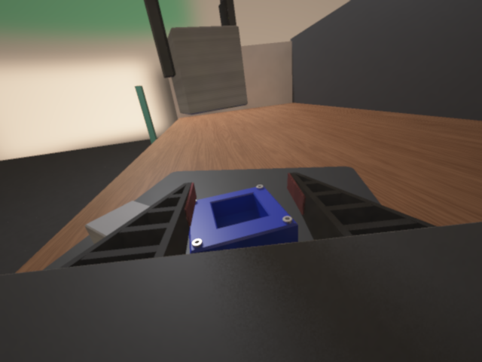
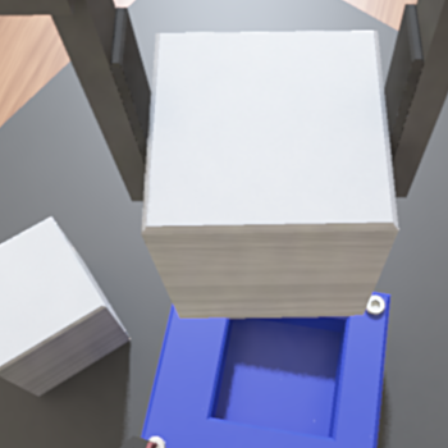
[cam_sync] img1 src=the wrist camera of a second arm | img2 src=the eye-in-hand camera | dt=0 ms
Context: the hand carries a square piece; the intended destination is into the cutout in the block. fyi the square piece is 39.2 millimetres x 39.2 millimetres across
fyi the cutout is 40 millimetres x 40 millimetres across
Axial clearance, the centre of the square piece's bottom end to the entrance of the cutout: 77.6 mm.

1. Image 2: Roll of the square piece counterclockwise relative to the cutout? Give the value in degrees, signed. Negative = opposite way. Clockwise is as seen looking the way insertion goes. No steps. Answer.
10
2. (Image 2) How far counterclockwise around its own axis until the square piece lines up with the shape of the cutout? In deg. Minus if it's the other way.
-10
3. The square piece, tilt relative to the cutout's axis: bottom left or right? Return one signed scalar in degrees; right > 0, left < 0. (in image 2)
1
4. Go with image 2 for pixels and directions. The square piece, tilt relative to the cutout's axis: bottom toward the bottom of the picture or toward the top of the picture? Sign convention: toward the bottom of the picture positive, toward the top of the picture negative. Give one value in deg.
1
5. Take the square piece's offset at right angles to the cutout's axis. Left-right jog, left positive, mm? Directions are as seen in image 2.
-4.7 mm
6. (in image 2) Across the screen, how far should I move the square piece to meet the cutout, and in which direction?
4.7 mm to the right
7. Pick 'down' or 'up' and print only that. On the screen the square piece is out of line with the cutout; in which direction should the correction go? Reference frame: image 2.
down
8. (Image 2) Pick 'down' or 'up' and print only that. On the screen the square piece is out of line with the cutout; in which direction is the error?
up
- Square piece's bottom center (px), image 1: (211, 109)
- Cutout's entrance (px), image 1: (237, 208)
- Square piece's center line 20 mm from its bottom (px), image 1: (205, 78)
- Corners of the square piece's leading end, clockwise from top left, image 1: (181, 113), (226, 105), (246, 105), (191, 114)
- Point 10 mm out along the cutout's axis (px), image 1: (236, 197)
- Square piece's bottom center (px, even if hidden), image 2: (270, 235)
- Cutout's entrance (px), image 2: (280, 366)
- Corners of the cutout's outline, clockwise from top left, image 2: (232, 300), (347, 318), (332, 437), (209, 417)
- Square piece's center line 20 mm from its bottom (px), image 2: (269, 193)
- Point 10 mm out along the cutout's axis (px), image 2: (281, 359)
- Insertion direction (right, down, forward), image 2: [-0.03, 0.38, 0.93]
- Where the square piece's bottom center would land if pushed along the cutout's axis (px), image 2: (267, 327)
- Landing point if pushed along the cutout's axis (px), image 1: (226, 202)
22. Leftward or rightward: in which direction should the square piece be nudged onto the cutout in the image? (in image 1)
Rightward
